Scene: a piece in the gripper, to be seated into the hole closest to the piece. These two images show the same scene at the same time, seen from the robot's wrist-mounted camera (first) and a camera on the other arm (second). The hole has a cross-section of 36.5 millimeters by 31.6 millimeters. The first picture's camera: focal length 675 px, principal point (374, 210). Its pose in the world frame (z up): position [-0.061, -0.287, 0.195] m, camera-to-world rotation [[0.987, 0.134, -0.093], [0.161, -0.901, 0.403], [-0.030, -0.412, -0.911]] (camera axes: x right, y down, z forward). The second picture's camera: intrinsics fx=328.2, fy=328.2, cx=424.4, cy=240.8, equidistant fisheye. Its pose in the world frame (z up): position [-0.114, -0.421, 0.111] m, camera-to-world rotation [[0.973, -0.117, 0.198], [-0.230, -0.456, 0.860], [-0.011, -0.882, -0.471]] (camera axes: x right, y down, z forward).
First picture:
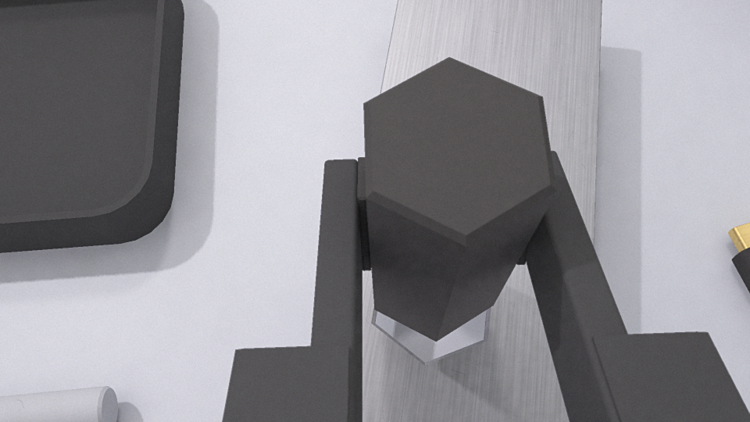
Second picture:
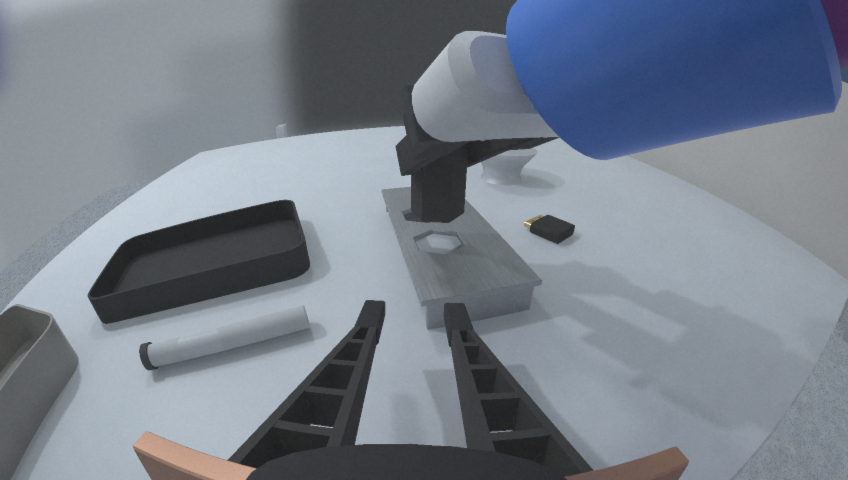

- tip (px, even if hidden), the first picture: (431, 276)
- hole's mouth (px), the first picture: (433, 299)
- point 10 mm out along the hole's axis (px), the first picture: (435, 289)
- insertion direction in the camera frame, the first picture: [0.03, 0.41, 0.91]
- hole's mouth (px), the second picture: (439, 240)
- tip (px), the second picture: (437, 213)
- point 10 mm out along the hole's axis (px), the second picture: (439, 227)
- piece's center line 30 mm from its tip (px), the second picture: (438, 169)
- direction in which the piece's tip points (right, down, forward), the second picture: [-0.01, 0.87, 0.49]
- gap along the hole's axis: 20.9 mm
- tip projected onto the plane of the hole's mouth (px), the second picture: (437, 241)
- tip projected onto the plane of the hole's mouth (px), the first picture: (428, 299)
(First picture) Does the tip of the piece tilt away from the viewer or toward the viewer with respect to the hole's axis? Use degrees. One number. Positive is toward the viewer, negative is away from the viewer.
-1
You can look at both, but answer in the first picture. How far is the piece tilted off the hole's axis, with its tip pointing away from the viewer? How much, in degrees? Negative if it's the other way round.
1
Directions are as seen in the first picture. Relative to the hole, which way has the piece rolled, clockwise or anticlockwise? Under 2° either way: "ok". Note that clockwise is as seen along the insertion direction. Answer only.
anticlockwise
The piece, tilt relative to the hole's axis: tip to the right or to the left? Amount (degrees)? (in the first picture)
left, 1°
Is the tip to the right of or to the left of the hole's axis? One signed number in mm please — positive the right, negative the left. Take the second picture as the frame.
-1.4
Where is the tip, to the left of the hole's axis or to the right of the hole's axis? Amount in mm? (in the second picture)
left, 1.4 mm
